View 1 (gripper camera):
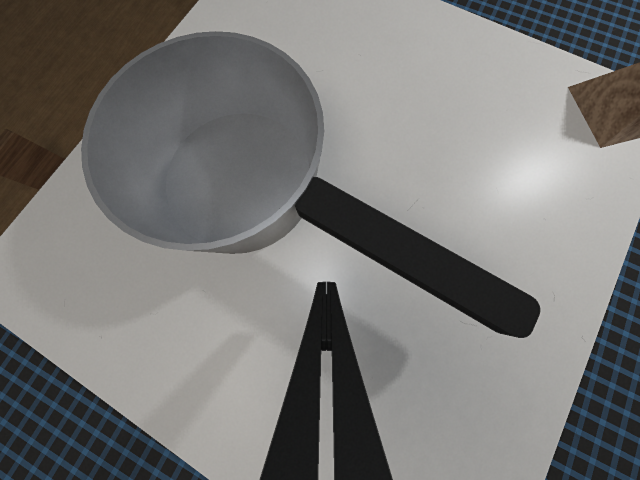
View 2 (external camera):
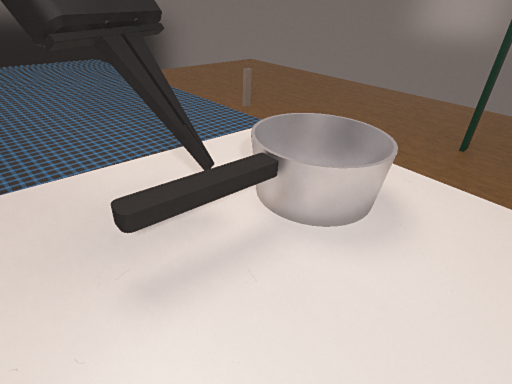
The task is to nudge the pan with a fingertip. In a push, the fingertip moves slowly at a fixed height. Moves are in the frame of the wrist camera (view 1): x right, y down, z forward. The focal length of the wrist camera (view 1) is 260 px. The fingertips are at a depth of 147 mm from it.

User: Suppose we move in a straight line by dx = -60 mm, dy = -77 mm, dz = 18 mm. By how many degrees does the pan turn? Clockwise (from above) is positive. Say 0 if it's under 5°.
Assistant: 0

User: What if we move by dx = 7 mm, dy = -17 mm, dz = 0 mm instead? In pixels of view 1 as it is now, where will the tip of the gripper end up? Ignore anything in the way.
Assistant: [339, 255]

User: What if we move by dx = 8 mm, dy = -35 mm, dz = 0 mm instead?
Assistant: [341, 224]

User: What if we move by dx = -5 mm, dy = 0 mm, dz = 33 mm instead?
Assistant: [318, 277]

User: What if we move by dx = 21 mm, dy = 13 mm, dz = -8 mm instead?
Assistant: [366, 313]

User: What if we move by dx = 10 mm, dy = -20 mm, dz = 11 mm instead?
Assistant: [342, 249]
